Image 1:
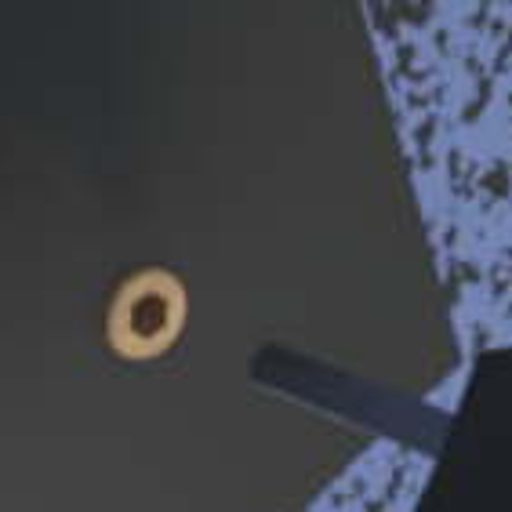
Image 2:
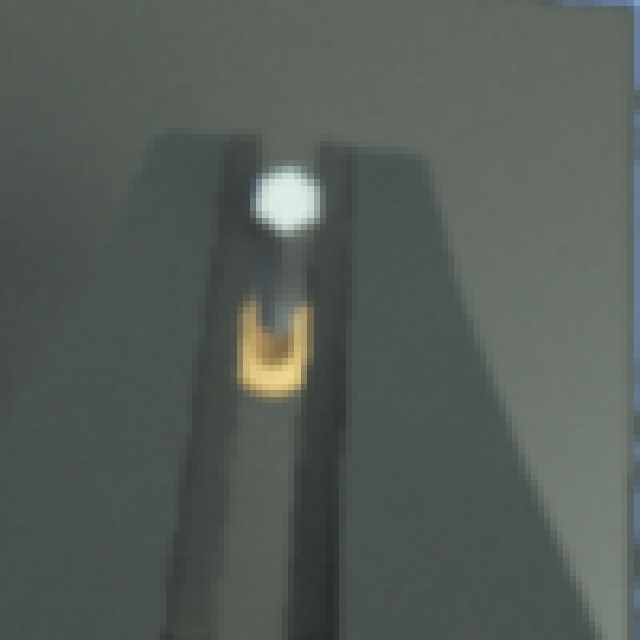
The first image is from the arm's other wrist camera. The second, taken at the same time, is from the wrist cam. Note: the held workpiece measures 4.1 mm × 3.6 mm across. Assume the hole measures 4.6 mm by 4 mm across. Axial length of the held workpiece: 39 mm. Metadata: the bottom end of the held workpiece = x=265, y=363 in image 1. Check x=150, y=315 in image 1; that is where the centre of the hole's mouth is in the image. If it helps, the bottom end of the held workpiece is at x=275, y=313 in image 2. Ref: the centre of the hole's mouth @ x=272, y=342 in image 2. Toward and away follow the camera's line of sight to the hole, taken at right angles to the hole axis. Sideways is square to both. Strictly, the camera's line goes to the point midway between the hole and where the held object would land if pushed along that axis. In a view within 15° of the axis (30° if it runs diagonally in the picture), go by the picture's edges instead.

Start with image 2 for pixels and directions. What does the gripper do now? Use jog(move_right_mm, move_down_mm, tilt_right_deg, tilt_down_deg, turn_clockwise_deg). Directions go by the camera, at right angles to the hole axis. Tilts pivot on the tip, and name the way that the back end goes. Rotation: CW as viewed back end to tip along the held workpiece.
jog(-0.1, -0.2, 0, 0, 0)
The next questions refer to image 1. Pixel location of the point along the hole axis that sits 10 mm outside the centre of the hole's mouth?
x=219, y=342
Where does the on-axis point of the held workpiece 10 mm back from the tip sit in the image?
x=346, y=397
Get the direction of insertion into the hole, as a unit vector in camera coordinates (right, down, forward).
[-0.76, -0.18, 0.63]
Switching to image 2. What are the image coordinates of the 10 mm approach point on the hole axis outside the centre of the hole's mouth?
x=273, y=324
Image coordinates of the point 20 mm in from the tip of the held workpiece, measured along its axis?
x=280, y=263
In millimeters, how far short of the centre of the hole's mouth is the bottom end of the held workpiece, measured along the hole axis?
16.3 mm
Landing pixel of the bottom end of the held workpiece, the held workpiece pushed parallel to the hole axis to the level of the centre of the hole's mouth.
x=273, y=344
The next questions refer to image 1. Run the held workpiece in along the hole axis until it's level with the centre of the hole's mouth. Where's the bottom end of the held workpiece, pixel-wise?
x=149, y=317
